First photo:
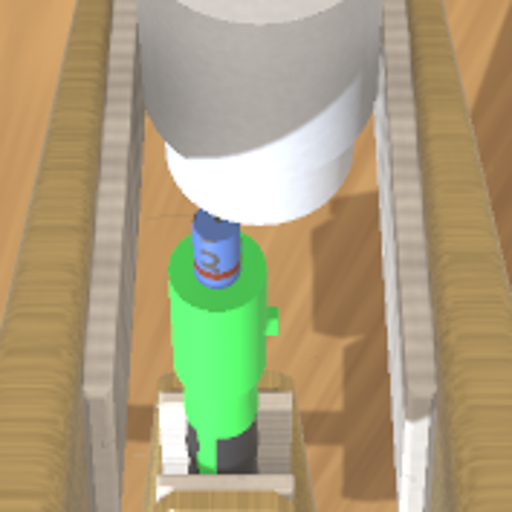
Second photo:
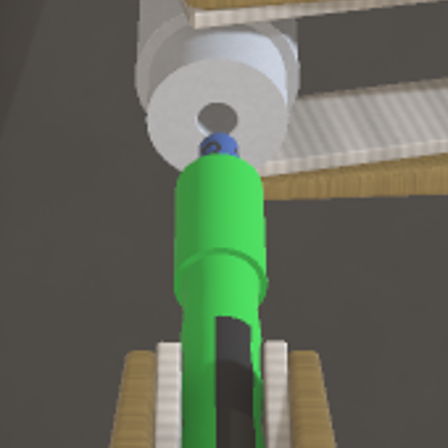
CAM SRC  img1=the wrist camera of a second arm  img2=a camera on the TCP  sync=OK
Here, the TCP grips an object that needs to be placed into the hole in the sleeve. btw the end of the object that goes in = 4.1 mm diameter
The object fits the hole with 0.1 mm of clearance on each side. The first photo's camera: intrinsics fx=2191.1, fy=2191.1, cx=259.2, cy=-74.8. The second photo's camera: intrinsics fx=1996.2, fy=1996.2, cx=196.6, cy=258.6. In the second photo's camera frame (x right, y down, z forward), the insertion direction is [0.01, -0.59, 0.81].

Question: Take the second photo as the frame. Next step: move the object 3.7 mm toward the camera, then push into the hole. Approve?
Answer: No. That move goes the wrong way. Move the object 3.7 mm away from the camera. Then guide it straight in.
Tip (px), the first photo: (216, 221)
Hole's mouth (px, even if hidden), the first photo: (259, 144)
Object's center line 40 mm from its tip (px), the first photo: (222, 441)
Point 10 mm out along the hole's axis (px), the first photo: (259, 211)
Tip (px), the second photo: (218, 149)
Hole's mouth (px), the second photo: (217, 120)
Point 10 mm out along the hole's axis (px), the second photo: (217, 171)
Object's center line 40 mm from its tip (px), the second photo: (221, 401)
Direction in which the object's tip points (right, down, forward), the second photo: [0.00, -0.59, 0.81]
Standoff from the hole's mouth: 11.4 mm
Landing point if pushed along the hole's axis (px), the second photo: (218, 91)
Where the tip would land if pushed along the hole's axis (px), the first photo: (214, 145)
